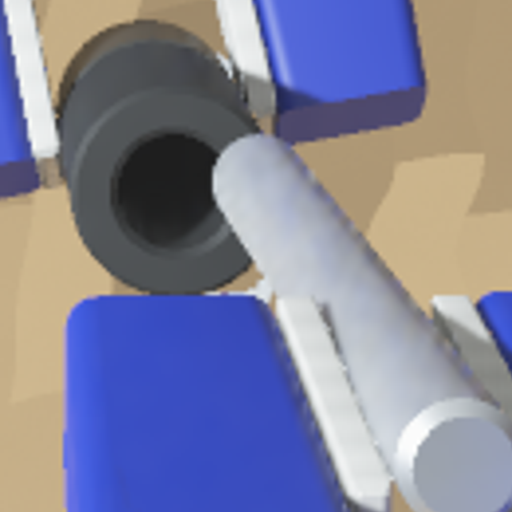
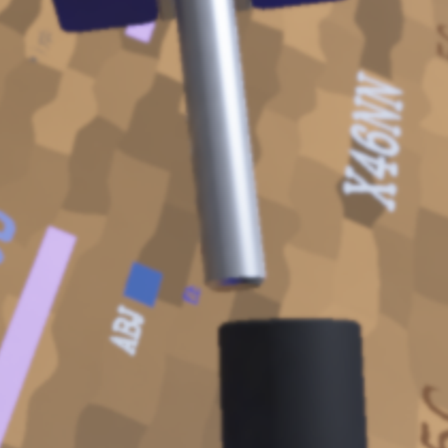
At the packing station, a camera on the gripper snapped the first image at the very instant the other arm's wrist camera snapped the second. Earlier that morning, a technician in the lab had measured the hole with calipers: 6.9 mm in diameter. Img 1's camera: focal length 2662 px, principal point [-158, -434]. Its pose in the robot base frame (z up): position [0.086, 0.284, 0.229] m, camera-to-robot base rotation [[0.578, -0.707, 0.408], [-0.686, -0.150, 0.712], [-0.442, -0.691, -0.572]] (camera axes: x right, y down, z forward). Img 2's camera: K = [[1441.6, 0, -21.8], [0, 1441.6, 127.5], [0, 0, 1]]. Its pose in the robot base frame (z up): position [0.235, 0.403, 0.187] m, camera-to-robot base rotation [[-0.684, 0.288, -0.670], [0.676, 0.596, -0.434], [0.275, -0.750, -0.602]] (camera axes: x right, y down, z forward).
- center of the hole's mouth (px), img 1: [175, 193]
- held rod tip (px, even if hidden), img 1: [257, 179]
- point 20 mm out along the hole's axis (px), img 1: [204, 274]
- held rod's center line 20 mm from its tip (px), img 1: [328, 278]
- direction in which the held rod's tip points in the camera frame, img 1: [-0.02, -0.02, 1.00]
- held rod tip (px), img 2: [235, 287]
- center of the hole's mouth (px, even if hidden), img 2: [288, 322]
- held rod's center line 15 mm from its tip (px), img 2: [217, 125]
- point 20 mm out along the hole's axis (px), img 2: [279, 103]
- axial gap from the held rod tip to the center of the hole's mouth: 3.0 mm
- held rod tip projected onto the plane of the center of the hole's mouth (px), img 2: [237, 322]
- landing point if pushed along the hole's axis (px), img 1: [252, 168]
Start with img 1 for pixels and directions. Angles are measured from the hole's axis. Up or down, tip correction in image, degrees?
Down 3°
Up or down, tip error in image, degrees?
Up 3°
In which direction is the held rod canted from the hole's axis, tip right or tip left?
left
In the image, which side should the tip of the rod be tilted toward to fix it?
Right
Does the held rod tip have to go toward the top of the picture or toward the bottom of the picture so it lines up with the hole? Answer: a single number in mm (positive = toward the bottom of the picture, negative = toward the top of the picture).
1.5
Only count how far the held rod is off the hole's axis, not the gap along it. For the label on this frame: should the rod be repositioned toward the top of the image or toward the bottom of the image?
Bottom
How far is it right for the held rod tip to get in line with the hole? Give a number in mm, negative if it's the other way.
-4.5
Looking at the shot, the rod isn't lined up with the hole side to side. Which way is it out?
Right
